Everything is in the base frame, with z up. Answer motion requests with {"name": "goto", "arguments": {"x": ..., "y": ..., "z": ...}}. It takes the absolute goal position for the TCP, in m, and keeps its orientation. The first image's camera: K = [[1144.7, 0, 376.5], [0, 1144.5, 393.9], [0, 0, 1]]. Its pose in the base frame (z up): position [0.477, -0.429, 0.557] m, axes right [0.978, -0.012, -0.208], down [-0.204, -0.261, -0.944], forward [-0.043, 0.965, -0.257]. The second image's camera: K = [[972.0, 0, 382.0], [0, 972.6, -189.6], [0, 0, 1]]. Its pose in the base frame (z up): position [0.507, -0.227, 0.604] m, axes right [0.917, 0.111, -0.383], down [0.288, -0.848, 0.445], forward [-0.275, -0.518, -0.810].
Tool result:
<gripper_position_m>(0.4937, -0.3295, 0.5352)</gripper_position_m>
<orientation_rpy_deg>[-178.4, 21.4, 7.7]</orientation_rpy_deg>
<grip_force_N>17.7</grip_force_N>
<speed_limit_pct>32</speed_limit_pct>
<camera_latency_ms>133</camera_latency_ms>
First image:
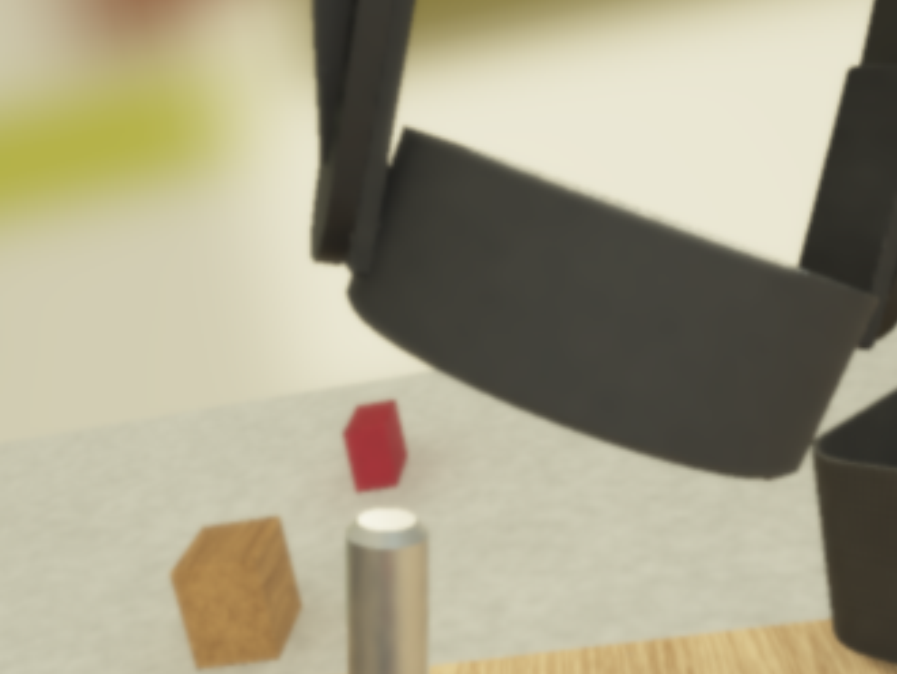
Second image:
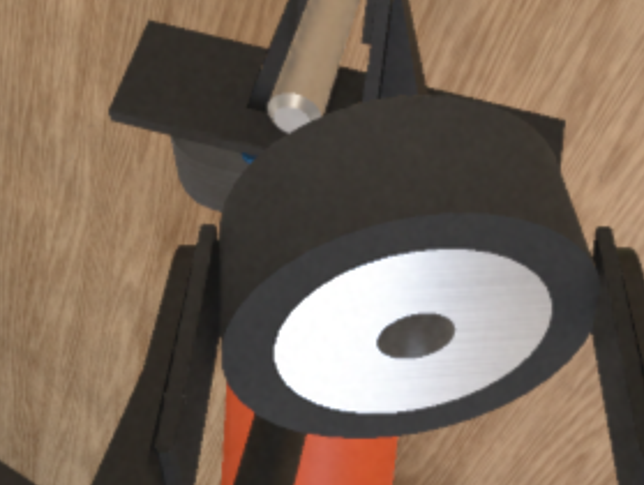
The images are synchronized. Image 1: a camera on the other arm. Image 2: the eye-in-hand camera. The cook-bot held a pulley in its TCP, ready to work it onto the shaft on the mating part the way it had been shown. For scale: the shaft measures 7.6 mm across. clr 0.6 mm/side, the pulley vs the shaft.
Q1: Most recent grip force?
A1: 17.7 N
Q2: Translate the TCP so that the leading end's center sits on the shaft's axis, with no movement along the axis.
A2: {"name": "goto", "arguments": {"x": 0.4780, "y": -0.3322, "z": 0.5384}}
